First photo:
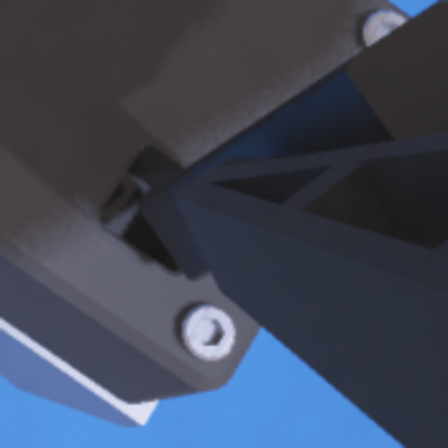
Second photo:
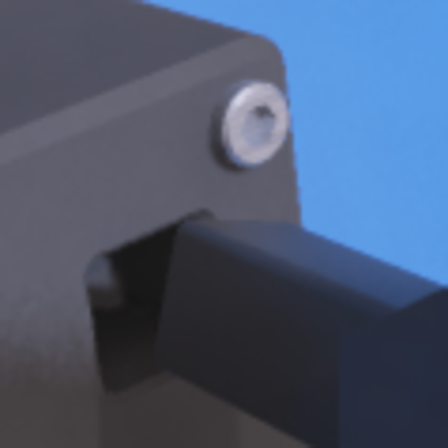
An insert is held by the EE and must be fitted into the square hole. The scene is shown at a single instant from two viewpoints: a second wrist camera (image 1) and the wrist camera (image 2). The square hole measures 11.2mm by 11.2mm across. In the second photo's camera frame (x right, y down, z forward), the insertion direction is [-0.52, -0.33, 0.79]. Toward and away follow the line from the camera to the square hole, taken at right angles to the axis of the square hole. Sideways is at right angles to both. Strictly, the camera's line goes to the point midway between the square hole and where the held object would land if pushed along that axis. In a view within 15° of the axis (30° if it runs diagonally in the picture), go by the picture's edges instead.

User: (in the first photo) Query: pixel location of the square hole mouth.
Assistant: (163, 207)

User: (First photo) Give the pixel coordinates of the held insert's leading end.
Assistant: (201, 217)

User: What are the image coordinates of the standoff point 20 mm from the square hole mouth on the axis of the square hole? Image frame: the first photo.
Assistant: (224, 170)

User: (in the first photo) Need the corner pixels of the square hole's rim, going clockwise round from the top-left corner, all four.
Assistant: (147, 140), (228, 195), (179, 275), (97, 219)

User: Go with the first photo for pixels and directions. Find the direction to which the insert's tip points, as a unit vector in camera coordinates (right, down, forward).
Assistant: [-0.15, 0.22, 0.96]

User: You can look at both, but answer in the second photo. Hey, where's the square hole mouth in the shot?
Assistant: (159, 307)

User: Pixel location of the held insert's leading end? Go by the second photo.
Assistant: (225, 294)

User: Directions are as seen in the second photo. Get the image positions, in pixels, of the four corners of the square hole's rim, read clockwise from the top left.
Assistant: (87, 266), (210, 212), (227, 346), (109, 402)

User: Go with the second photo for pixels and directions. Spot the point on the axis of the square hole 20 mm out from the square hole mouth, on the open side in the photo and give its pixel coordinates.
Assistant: (337, 393)

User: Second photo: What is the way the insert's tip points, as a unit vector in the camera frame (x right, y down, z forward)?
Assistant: [-0.50, -0.33, 0.80]

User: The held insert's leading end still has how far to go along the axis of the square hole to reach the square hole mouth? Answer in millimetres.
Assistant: 7 mm

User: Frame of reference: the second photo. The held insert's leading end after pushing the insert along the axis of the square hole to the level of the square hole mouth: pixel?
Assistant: (164, 267)

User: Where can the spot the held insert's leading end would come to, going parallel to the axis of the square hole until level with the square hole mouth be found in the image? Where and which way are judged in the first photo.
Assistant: (180, 228)

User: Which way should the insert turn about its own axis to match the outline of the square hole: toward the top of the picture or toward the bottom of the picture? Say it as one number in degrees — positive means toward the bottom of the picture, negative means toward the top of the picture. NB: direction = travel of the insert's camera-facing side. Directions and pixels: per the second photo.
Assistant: 23

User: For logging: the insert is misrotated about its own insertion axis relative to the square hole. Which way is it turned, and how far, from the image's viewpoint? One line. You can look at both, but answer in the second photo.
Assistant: clockwise 23 degrees

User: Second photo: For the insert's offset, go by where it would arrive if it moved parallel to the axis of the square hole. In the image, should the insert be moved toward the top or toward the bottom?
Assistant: Bottom

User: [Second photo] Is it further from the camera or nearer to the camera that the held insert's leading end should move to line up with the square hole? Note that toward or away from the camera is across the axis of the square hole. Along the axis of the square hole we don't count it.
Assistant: Further

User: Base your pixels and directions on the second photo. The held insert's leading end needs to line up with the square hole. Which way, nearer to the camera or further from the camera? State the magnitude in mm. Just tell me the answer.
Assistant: Further, 1 mm
